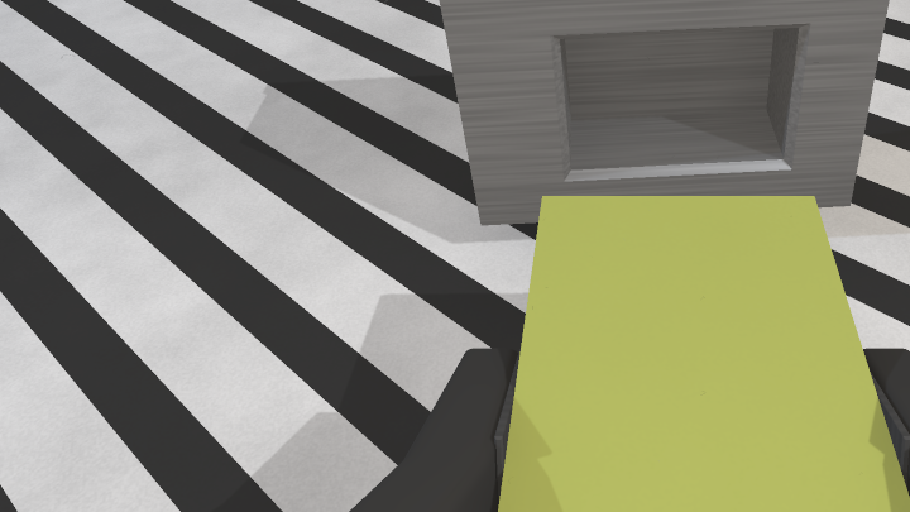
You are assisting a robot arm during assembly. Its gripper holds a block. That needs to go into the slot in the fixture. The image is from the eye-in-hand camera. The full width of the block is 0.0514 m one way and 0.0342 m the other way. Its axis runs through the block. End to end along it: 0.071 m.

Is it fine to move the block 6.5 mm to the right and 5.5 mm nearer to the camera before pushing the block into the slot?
No. Swing the block's back end 2.5° to the right and 2.2° further from the camera, pivoting on its leading end. Then make that move, and guide it straight in.

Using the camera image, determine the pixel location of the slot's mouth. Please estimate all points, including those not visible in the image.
[679, 107]

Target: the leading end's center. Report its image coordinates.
[674, 259]

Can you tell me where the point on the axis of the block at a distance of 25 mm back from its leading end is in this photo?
[682, 356]

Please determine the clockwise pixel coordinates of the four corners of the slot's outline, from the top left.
[559, 43], [801, 31], [785, 163], [571, 175]

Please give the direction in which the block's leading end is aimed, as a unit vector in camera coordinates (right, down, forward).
[0.00, -0.58, 0.82]

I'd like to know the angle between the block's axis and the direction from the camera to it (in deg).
42.7°

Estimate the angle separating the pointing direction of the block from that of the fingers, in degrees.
22.7°

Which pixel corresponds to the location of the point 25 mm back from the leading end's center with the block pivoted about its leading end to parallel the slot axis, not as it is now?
[688, 359]

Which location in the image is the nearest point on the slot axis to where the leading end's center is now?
[703, 235]

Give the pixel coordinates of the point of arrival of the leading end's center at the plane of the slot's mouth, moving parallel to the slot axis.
[656, 129]
